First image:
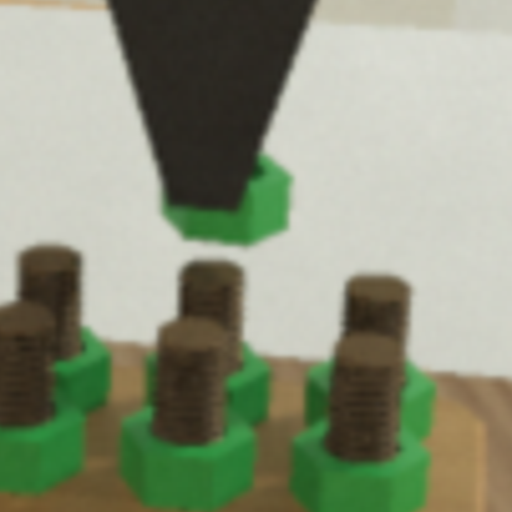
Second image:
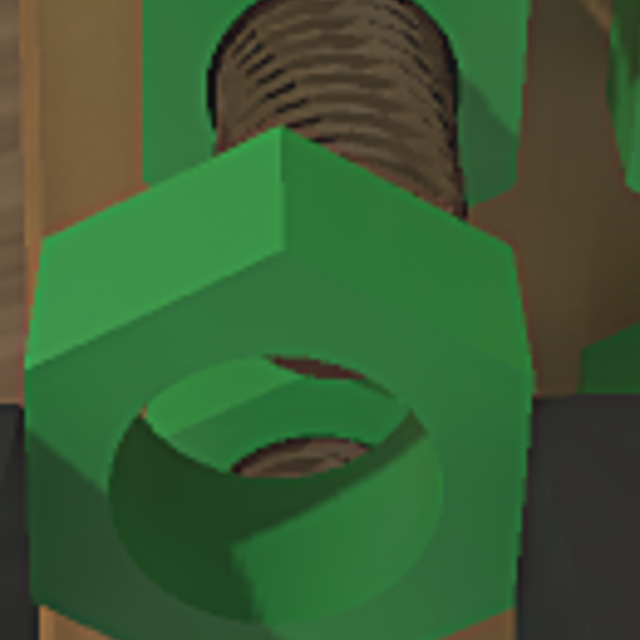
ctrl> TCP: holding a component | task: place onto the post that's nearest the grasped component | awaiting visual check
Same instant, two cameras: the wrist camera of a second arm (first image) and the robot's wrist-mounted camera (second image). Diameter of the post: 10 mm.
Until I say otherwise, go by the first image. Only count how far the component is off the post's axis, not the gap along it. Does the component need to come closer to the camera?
Yes.

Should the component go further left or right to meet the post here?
left

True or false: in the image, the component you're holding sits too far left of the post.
False

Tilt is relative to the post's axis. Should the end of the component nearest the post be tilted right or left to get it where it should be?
right

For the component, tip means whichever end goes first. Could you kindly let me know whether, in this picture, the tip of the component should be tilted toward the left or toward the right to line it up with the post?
The tip should be tilted toward the right.
